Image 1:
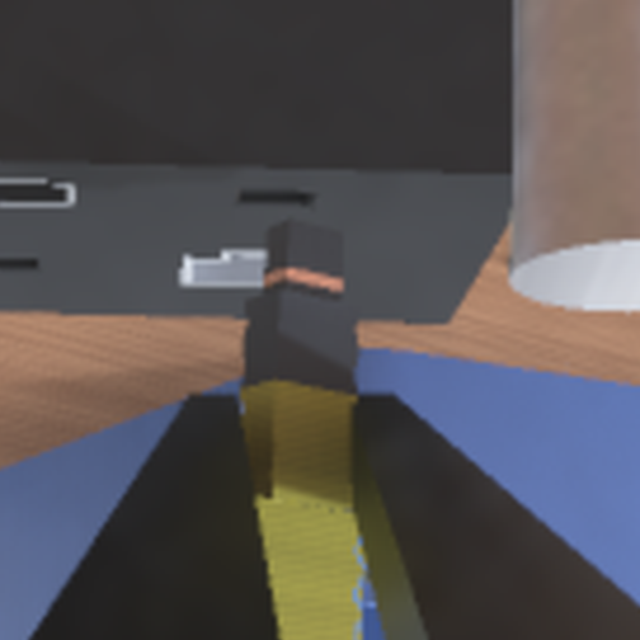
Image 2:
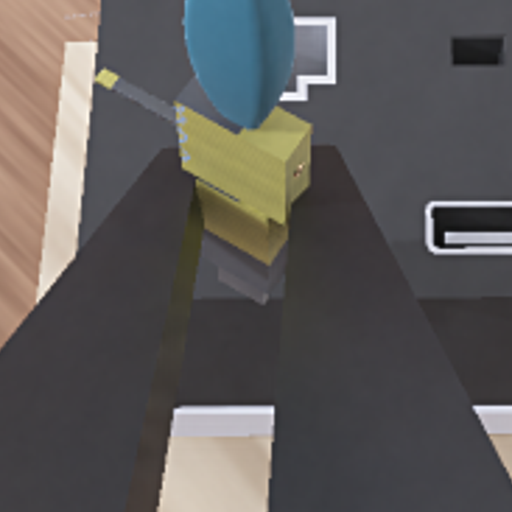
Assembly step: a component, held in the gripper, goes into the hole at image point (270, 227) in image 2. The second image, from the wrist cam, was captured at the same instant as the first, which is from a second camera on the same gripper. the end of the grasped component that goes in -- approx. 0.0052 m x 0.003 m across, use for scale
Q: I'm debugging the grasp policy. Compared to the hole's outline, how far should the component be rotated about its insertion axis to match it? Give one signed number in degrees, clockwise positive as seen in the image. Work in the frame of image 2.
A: -31°
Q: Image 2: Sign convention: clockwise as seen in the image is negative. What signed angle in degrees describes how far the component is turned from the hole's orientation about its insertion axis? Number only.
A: -31
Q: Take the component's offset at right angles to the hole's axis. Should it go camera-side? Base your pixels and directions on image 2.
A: No.
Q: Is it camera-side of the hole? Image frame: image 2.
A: Yes.
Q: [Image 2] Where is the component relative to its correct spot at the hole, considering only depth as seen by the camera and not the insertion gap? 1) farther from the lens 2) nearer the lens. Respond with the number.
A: 2
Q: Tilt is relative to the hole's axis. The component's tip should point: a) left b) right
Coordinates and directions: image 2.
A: b
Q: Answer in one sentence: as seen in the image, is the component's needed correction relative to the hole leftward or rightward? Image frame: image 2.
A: Its needed correction is rightward.
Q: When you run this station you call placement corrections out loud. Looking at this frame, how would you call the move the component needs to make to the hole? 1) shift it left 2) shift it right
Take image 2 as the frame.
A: 2
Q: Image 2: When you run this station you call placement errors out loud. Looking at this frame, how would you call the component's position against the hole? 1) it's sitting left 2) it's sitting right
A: 1
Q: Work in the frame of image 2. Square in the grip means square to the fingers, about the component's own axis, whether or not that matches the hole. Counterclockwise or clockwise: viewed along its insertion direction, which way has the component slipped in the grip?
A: It has slipped clockwise in the grip.
